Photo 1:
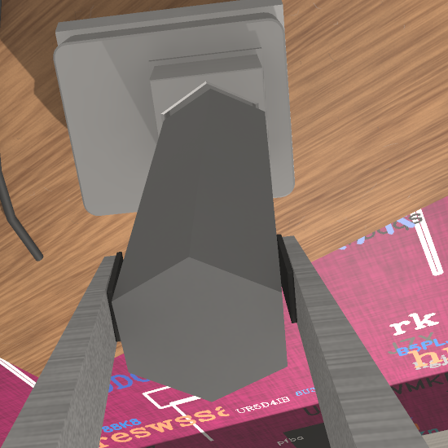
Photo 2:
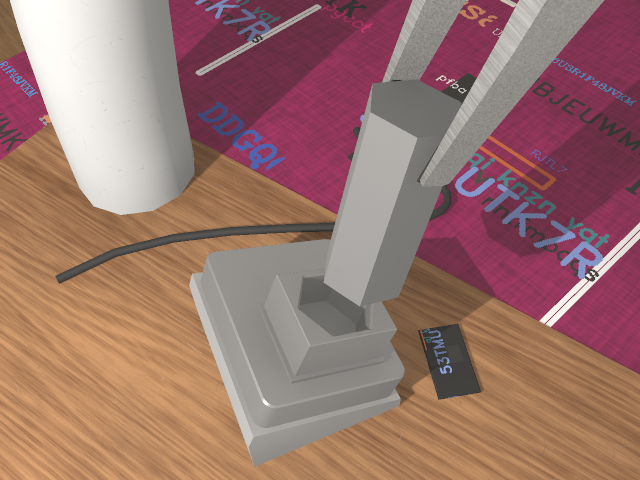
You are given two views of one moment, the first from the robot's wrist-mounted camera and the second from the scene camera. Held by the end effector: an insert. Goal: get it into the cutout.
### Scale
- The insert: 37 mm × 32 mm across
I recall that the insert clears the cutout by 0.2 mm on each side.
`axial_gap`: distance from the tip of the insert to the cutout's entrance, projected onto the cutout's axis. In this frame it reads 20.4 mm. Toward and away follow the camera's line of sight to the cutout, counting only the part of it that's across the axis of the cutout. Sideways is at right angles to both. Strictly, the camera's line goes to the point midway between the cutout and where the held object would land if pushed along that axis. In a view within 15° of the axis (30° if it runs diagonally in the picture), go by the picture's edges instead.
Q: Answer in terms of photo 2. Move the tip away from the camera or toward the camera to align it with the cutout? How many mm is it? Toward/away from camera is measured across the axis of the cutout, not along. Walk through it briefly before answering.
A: Photo 2: tip at [362, 274], cutout at [336, 301]
Photo 1: tip at [216, 142], cutout at [212, 135]
Let g be the gap along the axis, d the offset away from photo 2's camera, and s the offset to the right in photo 2
s ≈ 4.3 mm
In photo 2 it looks 15.4 mm out along the axis: 0.69 g + 0.73 d - 0.01 s = 15.4
In photo 1 it looks 2.4 mm out along the axis: 0.32 g - 0.62 d - 0.71 s = 2.4
Solving: g = 20.5 mm, d = 1.8 mm
So: toward, 1.8 mm

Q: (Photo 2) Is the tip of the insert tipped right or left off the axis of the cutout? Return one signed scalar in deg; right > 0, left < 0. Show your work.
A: Tip at [362, 274]
50 mm back along its center line: [391, 185]
If it were straight, that would be at [406, 189]
The difference has a component of 15.4 px left
At about 2.66 px/mm, that's 15.4 / 2.66 = 5.8 mm
Its back end leans asin(5.8 / 50) = 7° that way, so its tip points right
So: 7
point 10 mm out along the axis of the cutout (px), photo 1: [212, 144]
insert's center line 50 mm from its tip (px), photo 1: [209, 231]
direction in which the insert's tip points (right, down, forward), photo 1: [0.07, -0.45, 0.89]
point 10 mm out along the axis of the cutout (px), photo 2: [344, 287]
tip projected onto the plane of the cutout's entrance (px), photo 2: [346, 303]
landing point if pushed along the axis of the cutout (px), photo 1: [216, 123]

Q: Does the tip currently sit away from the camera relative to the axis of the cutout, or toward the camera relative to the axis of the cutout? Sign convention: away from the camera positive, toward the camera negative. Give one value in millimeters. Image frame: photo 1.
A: -4.5
